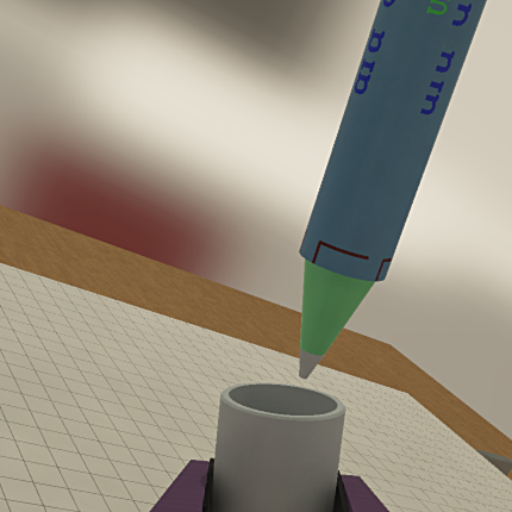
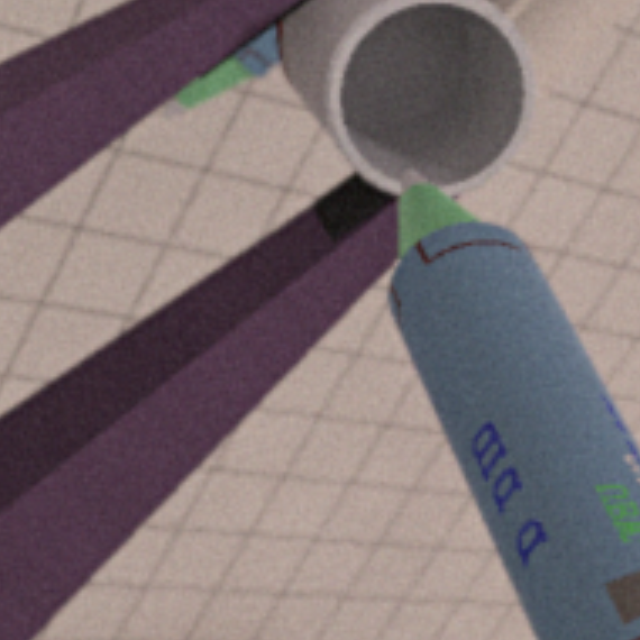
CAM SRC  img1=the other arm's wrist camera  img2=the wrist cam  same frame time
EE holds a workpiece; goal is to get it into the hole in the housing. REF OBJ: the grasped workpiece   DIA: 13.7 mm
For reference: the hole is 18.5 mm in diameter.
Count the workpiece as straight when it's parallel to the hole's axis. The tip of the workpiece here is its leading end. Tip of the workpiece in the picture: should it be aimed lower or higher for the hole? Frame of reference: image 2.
lower

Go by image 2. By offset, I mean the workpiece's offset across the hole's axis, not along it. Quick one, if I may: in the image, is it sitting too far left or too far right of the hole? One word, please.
left

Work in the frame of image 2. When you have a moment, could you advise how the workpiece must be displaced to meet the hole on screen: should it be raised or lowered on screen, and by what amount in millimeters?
Raised, 5.5 mm

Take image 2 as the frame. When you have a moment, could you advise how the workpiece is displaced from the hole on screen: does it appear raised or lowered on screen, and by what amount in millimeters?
Lowered, 5.5 mm
